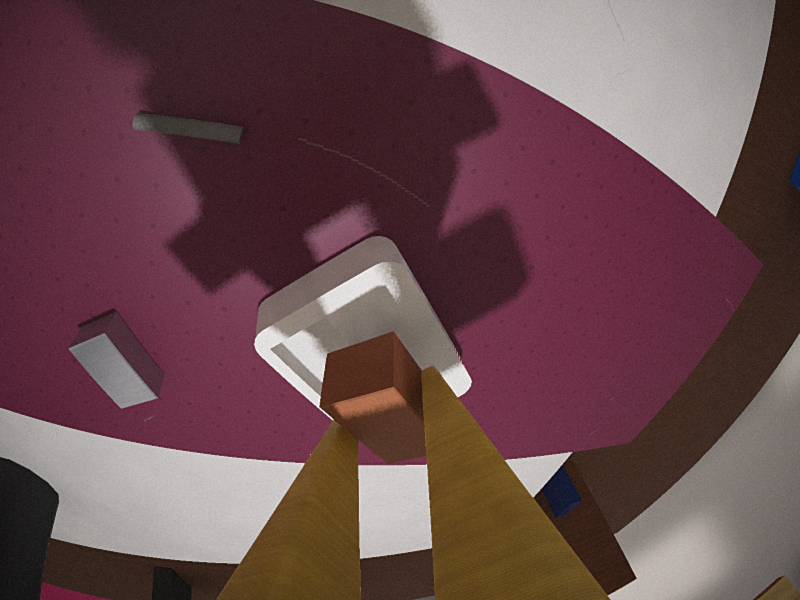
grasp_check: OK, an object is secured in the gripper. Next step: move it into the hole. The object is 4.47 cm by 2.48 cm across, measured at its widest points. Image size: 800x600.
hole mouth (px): [330, 368]
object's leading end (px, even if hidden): [390, 379]
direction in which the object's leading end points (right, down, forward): [-0.01, -0.66, 0.75]
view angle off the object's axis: 53°

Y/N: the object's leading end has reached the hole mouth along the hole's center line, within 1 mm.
no
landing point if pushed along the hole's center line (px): [380, 344]

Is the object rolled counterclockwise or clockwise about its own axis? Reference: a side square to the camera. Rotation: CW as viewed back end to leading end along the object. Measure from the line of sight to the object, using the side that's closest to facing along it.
counterclockwise

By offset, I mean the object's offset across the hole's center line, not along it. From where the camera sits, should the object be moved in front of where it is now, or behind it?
behind

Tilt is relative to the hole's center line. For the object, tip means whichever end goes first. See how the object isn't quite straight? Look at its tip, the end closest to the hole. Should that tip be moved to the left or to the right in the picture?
Left

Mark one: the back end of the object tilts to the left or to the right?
left

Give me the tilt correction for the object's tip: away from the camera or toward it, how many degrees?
Away from the camera, 5°

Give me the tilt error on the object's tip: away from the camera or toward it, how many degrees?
Toward the camera, 5°
